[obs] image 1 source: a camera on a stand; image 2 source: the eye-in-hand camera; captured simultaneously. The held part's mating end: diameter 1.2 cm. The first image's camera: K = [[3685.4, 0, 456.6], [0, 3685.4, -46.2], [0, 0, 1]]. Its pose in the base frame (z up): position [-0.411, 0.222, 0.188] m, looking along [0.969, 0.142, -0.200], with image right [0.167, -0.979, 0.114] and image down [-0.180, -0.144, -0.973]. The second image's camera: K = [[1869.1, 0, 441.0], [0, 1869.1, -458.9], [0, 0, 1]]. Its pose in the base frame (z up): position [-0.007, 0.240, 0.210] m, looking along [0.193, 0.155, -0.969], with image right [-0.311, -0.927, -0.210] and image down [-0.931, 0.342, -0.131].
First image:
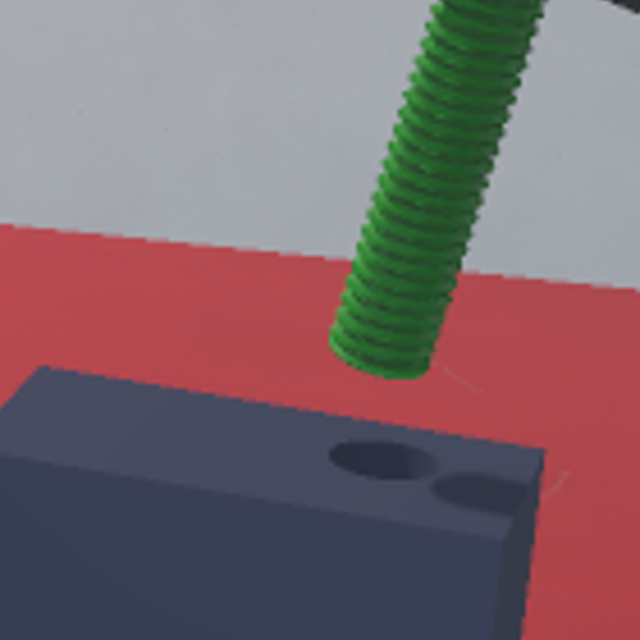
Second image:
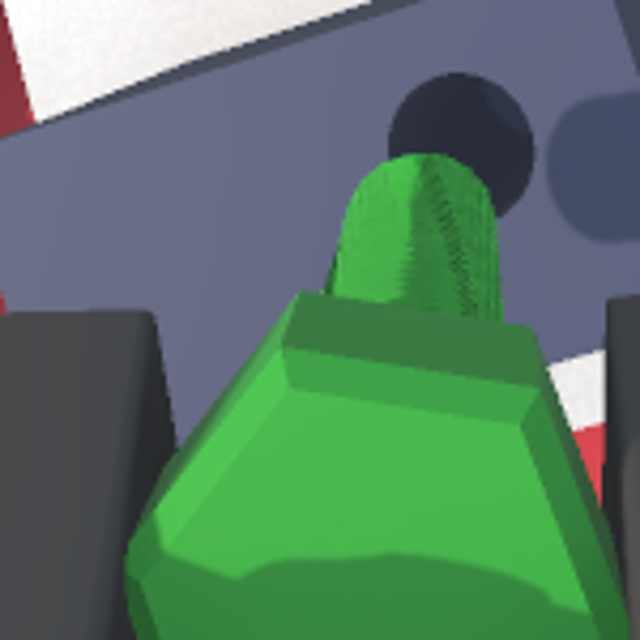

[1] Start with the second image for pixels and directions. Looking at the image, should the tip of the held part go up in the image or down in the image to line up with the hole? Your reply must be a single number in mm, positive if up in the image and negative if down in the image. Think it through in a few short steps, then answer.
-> Tip at (421, 229), hole at (460, 150)
Gap along the axis ≈ 12.8 mm
Pushed straight in, it lands at (455, 195)
Its miss has a component of 45.3 px down in the image
Scale that way ≈ 12.29 px/mm
Offset = 45.3 / 12.29 = 3.7 mm
Final answer: 3.7
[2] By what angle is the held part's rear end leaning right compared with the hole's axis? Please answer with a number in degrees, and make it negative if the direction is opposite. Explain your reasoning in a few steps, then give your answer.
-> Tip at (421, 229)
50 mm back along its center line: (395, 443)
If it were straight, that would be at (207, 448)
The difference has a component of 182.5 px right
At about 18.79 px/mm, that's 182.5 / 18.79 = 9.7 mm
Its rear end leans asin(9.7 / 50) = 11° that way, so its tip points left
Final answer: 11
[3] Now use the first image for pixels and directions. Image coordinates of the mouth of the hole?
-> (384, 460)
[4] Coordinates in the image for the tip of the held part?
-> (377, 356)
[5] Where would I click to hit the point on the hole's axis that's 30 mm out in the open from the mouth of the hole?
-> (414, 201)
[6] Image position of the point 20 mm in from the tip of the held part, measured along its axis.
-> (429, 193)
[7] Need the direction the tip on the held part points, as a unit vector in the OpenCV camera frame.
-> [-0.29, 0.92, 0.27]
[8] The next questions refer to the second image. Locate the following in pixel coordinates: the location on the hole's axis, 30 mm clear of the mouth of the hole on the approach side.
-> (373, 230)
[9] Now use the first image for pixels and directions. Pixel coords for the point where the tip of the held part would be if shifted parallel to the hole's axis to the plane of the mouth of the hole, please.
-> (364, 467)
